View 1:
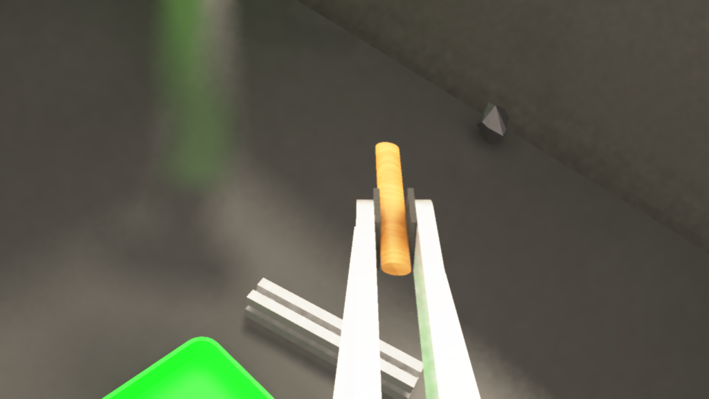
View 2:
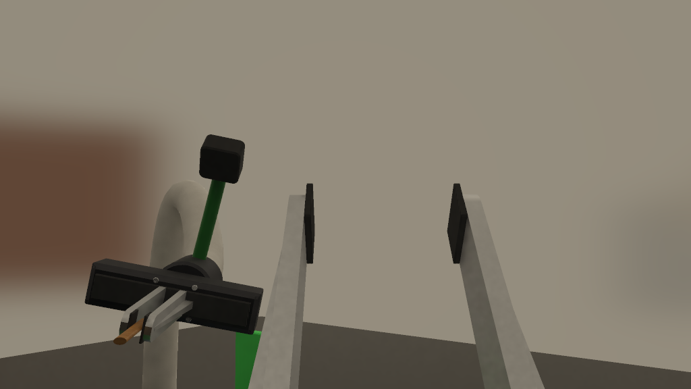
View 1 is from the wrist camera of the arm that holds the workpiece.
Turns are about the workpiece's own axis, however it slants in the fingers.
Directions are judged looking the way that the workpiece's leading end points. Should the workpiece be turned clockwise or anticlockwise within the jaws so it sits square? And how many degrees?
11 degrees anticlockwise
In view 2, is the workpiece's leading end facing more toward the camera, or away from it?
Toward
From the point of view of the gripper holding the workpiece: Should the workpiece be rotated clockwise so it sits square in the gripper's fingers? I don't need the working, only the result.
No
